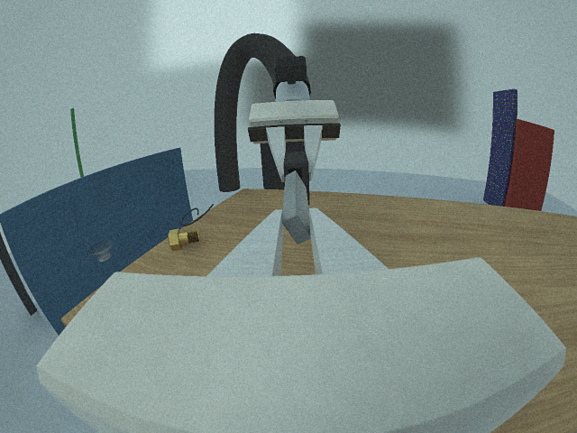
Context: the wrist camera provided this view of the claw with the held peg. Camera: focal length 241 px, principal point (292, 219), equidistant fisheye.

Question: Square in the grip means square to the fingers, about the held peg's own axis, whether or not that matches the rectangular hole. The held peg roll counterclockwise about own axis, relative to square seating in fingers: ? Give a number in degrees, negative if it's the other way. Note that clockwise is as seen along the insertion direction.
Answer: 28

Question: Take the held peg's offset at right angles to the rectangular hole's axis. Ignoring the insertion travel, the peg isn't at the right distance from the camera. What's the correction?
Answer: Move it farther from the camera.

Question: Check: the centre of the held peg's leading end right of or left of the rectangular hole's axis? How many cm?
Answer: right, 0.03 cm

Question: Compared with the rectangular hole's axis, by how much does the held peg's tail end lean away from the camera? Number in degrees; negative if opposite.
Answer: 3

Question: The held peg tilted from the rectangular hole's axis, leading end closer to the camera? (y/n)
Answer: yes

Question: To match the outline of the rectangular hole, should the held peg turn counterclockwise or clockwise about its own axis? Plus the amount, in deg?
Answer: clockwise, 28 degrees

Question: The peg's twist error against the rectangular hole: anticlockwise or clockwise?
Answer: The twist error is anticlockwise.

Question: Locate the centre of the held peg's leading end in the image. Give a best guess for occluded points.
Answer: (295, 181)

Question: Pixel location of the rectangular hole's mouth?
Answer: (295, 179)

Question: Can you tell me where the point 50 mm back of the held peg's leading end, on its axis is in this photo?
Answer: (296, 206)

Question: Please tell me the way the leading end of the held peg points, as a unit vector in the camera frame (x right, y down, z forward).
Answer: [0.00, -0.49, 0.87]

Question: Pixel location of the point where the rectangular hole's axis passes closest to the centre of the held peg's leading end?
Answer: (295, 188)

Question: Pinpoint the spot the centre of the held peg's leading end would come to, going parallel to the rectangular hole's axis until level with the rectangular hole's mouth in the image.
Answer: (295, 173)
